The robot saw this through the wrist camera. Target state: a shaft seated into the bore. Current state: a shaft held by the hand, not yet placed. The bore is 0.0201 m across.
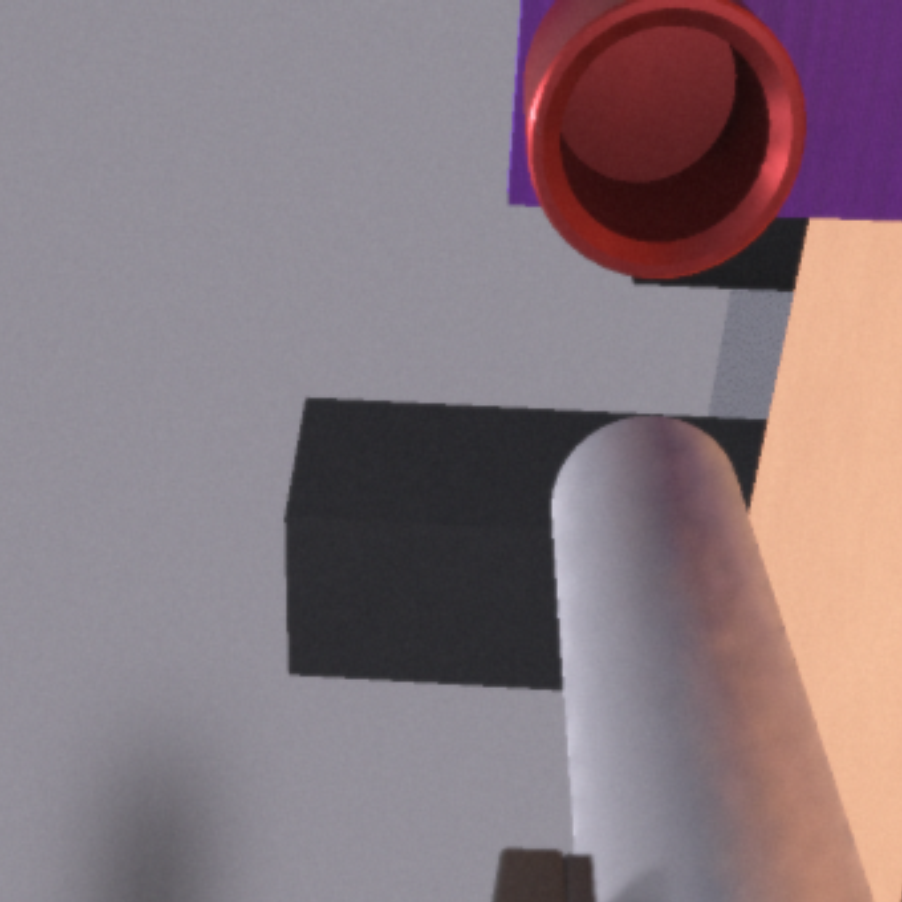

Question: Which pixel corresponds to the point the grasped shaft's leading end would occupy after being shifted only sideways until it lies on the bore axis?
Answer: x=668, y=147
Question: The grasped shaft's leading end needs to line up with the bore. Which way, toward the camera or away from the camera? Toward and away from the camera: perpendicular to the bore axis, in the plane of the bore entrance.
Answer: toward
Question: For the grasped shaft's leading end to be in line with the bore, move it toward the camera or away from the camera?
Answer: toward
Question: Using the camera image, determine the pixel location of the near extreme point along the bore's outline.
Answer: x=639, y=34
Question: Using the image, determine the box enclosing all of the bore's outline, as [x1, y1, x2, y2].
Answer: [560, 29, 772, 246]
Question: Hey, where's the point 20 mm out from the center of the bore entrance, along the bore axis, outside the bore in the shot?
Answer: x=684, y=185
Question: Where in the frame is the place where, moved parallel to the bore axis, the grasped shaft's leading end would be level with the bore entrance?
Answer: x=642, y=493
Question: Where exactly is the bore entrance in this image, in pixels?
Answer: x=665, y=141
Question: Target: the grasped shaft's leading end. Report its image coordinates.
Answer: x=644, y=504
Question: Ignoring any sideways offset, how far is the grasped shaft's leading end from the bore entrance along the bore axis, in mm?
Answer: Can't tell exactly from nearly end-on: about 0 to 16 mm. A side view would settle it.
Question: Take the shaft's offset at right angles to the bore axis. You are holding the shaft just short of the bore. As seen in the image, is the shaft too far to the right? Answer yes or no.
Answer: No
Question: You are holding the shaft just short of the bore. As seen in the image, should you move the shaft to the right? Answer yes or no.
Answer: Yes
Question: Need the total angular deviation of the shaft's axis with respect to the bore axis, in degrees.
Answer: 0
